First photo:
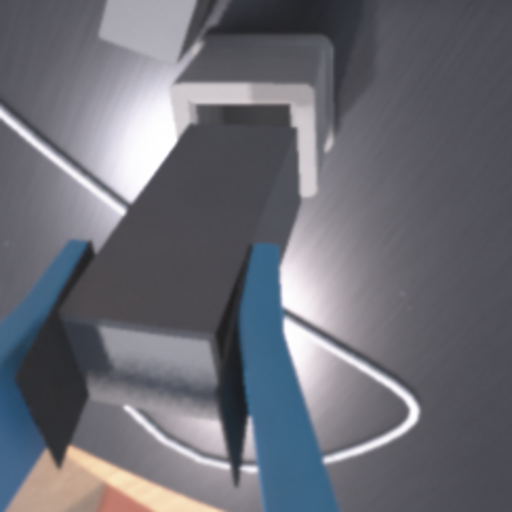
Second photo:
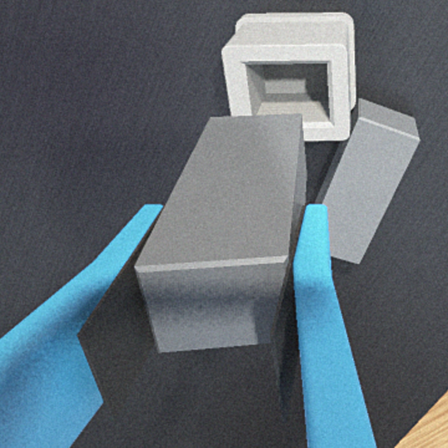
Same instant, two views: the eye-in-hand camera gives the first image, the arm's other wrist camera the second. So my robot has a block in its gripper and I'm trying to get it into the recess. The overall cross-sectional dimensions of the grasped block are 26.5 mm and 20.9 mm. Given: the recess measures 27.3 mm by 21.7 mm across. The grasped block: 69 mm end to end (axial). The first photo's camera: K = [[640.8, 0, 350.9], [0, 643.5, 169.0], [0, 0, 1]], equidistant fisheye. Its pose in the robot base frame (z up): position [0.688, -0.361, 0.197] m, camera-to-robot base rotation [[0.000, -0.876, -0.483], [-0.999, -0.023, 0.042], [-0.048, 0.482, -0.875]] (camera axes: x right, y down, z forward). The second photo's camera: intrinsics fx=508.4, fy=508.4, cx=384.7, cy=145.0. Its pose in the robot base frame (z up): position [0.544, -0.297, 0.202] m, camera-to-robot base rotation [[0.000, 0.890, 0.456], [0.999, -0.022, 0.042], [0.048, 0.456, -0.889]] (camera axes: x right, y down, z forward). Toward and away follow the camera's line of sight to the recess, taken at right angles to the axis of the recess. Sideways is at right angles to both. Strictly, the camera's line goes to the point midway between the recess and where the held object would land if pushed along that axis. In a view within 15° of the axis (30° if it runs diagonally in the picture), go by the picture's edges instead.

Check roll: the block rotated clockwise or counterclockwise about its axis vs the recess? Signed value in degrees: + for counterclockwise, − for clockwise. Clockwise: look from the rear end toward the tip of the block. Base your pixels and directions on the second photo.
0
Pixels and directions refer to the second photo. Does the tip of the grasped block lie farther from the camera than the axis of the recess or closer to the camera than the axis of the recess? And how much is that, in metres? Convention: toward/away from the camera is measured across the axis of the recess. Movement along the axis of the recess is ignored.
farther, 0.0084 m
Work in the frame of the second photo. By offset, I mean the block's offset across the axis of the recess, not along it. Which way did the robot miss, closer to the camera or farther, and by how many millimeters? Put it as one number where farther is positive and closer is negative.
+8.4 mm
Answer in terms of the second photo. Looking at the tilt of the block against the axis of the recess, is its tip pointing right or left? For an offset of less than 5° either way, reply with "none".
none
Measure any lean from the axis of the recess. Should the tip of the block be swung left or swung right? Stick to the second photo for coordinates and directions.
It should be swung right.
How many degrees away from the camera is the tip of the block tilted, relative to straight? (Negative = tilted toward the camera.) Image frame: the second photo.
2°
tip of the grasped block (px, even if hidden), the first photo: x=246, y=162
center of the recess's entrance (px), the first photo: x=244, y=141
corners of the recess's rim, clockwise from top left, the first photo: x=193, y=105, x=290, y=106, x=293, y=176, x=201, y=173
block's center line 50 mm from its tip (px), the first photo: x=179, y=298
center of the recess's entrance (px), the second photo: x=288, y=95
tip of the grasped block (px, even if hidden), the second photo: x=260, y=145
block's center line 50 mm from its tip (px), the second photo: x=235, y=246
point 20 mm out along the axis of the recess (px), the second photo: x=280, y=119
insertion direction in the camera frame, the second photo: [-0.05, -0.46, 0.89]
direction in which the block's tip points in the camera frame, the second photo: [-0.11, -0.44, 0.89]
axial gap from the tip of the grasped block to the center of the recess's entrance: 0.0245 m
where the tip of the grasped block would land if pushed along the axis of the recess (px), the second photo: x=272, y=113
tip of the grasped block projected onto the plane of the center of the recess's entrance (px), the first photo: x=263, y=120
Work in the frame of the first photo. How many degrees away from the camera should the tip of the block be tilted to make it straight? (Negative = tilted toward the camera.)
2°
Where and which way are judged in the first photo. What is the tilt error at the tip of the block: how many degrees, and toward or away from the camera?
2° toward the camera
